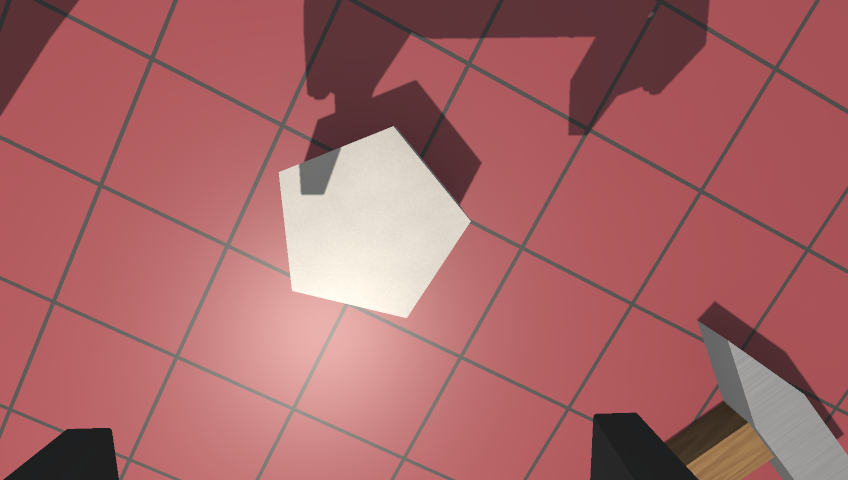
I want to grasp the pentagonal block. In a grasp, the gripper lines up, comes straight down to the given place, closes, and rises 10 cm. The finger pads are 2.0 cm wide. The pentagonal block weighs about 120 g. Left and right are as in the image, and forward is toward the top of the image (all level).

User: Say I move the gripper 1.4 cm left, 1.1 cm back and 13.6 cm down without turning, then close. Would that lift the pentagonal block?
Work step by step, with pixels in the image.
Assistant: Open fingertips: [261, 298] and [450, 293]
Their height above the table: 1.4 cm
Way in: clear.
The fingers overlap it by 2.9 cm from their tips.
They only catch its edge, so the first finger pushes it aside.
Answer: No

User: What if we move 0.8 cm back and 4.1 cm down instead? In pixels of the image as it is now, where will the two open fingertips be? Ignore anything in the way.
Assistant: [212, 404] and [533, 395]
